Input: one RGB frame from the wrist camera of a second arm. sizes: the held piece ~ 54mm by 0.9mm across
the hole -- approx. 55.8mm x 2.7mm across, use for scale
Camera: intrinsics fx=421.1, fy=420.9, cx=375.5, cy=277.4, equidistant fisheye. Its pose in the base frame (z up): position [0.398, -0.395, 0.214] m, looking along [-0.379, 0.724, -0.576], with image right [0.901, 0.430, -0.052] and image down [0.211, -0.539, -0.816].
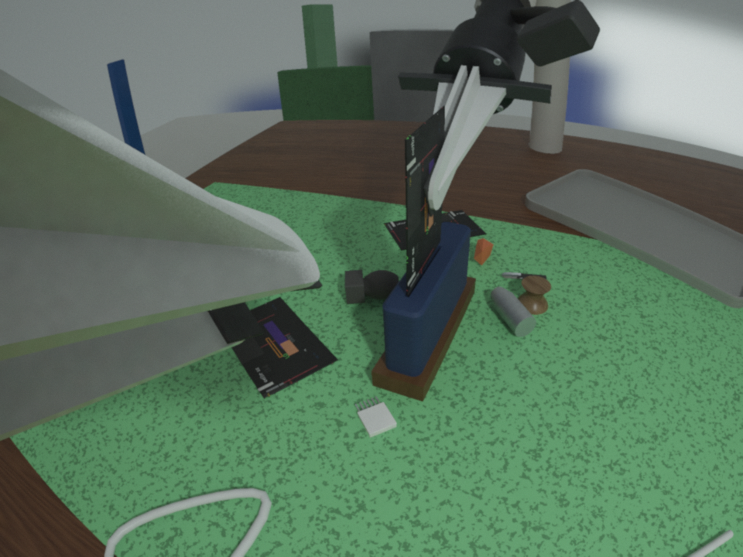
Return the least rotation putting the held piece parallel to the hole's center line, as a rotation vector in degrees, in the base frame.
[-4, -2, 0]

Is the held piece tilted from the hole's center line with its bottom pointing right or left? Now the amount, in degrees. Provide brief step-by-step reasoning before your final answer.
Bottom at (425, 266)
50 mm back along its center line: (426, 188)
If it were straight, that would be at (425, 184)
The difference has a component of 1.0 px right
At about 1.97 px/mm, that's 1.0 / 1.97 = 0.5 mm
Its rear end leans asin(0.5 / 50) = 1° that way, so its bottom points left
Answer: left, 1 deg

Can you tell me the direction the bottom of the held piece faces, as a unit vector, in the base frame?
[-0.04, 0.07, -1.00]

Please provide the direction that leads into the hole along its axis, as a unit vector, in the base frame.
[0.00, 0.00, -1.00]

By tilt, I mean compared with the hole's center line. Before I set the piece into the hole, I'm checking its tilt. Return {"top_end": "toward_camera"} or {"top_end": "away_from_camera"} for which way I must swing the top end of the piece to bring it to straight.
{"top_end": "away_from_camera"}

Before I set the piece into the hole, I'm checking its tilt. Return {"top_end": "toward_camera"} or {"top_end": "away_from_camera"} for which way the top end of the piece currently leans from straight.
{"top_end": "toward_camera"}

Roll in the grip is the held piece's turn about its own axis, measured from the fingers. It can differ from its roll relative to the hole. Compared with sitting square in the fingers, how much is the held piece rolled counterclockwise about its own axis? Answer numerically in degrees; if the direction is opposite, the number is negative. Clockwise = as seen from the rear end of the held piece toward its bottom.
0

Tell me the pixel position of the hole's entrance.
(424, 269)

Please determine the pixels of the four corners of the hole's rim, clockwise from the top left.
(438, 245), (442, 246), (408, 297), (404, 296)

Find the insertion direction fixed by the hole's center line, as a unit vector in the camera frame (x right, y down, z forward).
[0.05, 0.82, 0.58]

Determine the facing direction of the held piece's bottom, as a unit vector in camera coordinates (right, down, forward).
[0.05, 0.77, 0.64]

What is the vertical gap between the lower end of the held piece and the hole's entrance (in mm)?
2.1 mm

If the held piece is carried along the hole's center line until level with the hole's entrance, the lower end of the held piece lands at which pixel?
(424, 269)
